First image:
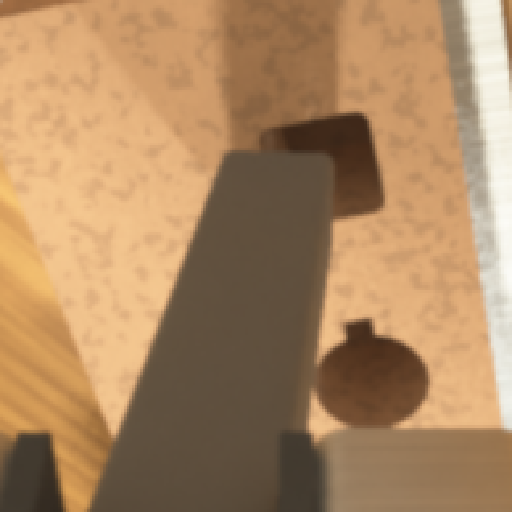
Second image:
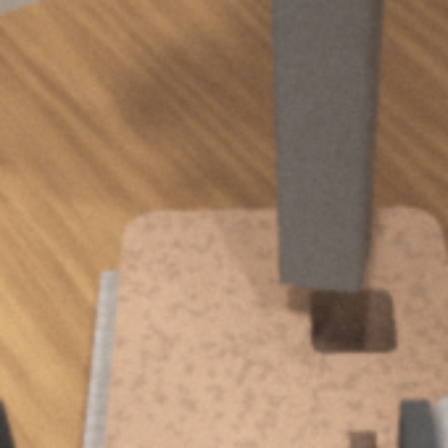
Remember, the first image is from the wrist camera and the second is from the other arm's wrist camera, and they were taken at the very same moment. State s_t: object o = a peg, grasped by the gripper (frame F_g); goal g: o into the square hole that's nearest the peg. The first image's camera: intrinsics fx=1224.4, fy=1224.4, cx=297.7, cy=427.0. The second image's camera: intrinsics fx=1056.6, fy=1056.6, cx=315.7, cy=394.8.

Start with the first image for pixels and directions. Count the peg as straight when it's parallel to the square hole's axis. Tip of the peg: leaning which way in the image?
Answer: Right
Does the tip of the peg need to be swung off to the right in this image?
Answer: No.
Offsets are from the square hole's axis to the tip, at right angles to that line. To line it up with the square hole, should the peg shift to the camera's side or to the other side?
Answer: the other side
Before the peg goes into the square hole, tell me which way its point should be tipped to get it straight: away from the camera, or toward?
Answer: Toward
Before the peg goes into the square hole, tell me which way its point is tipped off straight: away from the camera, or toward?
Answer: Away
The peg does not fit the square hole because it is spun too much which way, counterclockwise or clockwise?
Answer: clockwise
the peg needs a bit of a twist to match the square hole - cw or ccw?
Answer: ccw
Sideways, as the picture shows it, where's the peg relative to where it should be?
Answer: Too far left
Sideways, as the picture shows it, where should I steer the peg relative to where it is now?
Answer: Further right
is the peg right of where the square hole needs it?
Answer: no
